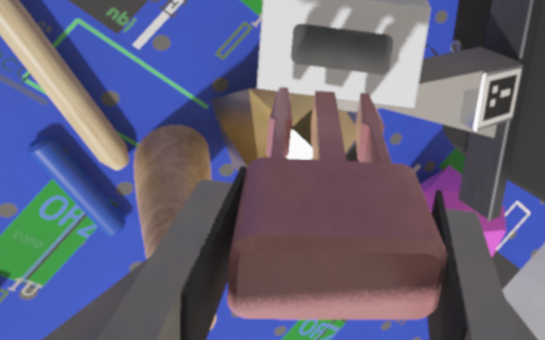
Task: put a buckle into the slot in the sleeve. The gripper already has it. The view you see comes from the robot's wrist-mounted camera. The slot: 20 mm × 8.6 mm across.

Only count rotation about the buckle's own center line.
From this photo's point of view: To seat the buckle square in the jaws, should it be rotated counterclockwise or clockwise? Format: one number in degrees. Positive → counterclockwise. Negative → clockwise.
0
